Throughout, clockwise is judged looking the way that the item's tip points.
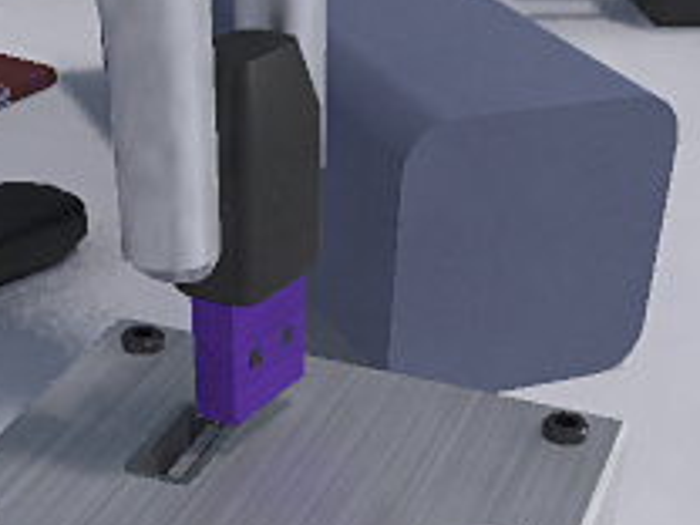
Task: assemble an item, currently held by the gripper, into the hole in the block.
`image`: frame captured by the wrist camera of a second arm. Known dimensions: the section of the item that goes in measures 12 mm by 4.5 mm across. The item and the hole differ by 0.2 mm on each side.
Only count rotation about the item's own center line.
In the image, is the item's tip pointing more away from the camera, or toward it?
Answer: Away

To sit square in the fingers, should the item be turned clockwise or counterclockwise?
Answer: Counterclockwise
